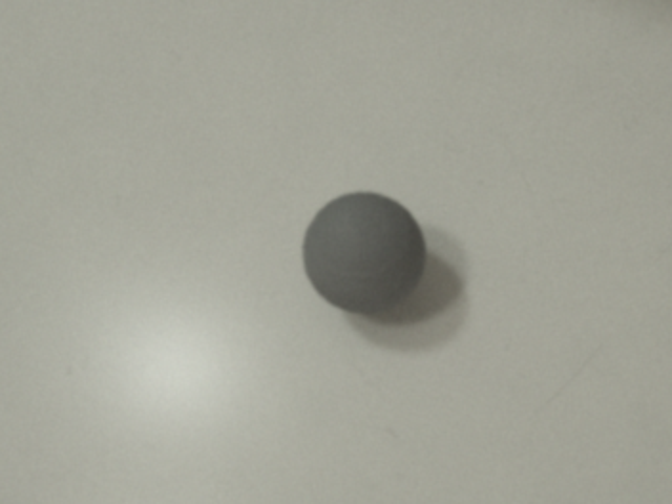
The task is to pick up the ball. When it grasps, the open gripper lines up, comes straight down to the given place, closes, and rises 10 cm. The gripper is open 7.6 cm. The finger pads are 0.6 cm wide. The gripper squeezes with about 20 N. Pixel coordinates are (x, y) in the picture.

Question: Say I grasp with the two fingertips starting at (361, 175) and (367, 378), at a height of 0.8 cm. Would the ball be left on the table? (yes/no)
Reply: no
